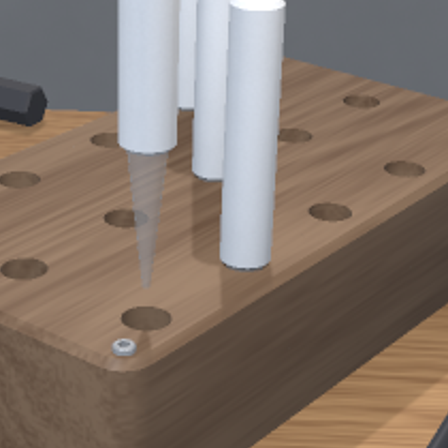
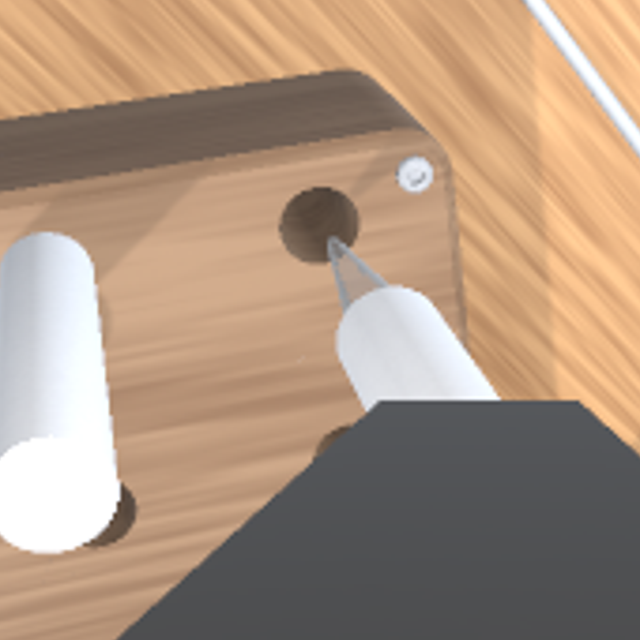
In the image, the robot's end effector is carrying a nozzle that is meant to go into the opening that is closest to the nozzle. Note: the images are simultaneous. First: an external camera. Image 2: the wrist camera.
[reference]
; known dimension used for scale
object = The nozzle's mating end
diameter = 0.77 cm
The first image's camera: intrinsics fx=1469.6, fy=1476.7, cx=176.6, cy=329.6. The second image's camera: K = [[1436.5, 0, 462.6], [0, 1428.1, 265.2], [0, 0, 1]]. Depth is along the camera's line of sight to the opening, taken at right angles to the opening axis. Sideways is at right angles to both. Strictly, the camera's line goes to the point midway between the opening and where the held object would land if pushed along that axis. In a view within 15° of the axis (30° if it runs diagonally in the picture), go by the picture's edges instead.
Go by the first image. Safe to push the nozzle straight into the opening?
Yes. It's lined up and straight, so guide it straight in.
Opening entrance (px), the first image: (146, 318)
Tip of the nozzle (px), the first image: (146, 286)
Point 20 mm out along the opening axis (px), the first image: (147, 225)
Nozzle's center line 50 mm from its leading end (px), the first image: (148, 35)
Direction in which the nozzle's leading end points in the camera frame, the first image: [-0.02, 0.87, 0.49]
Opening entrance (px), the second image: (319, 225)
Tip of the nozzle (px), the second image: (332, 243)
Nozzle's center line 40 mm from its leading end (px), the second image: (413, 377)
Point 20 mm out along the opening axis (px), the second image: (352, 280)
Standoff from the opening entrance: 7 mm
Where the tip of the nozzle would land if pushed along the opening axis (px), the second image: (322, 225)
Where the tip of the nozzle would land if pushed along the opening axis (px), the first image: (145, 319)
